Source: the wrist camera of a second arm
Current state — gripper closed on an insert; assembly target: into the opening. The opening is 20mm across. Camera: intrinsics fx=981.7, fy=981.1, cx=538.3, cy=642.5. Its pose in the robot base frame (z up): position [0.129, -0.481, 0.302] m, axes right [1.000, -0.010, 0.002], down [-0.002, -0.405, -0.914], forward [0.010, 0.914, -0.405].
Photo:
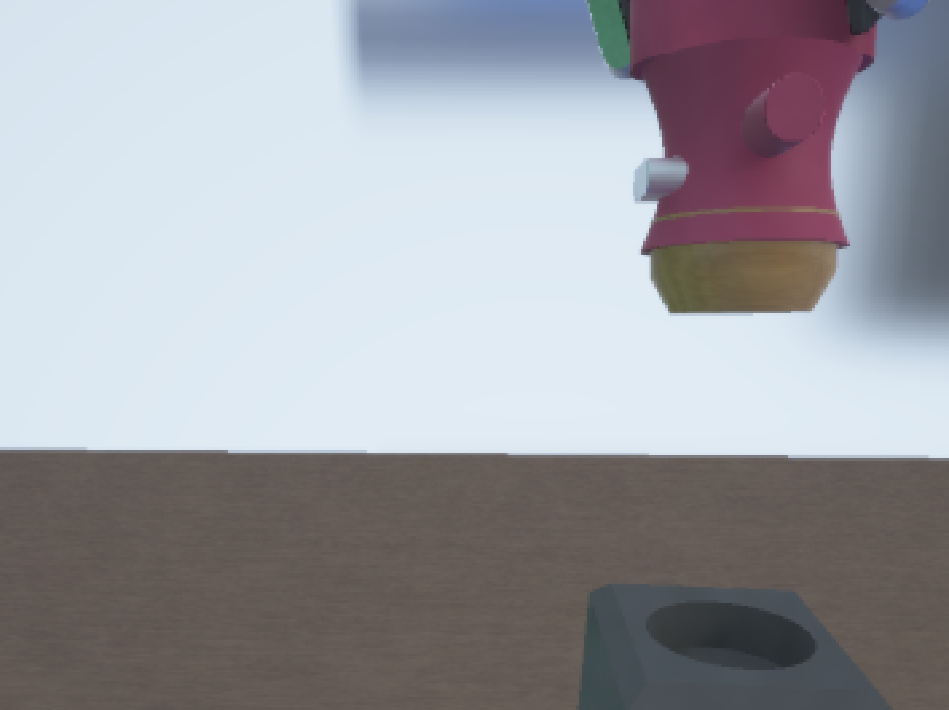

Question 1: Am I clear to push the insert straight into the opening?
Not yet. Swing the insert's back end 6 deg right and 6 deg closer to the camera, pivoting on its tip. Shift the insert 0.0043 m right and 0.0047 m closer to the camera. Then slide it straight in.
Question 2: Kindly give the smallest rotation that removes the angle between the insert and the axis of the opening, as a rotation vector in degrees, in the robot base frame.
[7, 5, 0]
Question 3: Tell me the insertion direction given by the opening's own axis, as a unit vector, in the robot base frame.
[-0.07, 0.00, -1.00]
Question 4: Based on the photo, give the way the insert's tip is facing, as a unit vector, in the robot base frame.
[0.02, -0.12, -0.99]
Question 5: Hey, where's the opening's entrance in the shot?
(730, 633)
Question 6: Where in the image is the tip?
(739, 312)
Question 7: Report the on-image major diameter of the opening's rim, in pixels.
172
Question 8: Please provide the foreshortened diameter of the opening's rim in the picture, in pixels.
64
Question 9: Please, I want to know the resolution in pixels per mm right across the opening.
8.6
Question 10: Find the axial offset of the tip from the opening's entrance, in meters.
0.0354
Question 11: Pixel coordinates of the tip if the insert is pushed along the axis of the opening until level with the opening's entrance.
(696, 613)
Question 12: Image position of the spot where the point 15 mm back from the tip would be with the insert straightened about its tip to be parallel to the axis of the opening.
(762, 159)
